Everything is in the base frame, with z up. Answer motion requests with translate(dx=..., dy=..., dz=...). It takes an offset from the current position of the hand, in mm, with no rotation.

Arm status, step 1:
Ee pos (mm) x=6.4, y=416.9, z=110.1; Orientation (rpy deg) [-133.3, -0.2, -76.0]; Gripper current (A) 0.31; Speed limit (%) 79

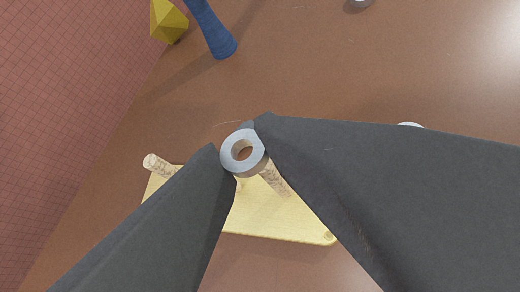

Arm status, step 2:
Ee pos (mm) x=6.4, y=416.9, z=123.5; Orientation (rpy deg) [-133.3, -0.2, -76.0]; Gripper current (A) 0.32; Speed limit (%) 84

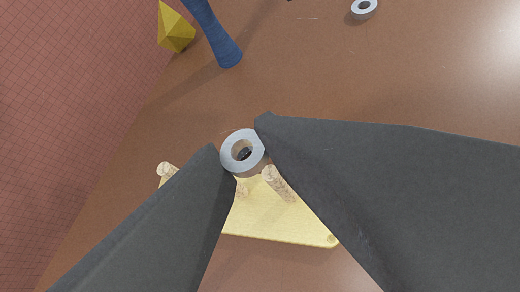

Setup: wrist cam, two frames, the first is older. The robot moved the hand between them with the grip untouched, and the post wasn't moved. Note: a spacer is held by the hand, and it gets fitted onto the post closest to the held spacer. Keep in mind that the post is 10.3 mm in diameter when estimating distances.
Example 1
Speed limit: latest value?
84%

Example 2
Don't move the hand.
translate(dx=0.0, dy=0.0, dz=0.0)
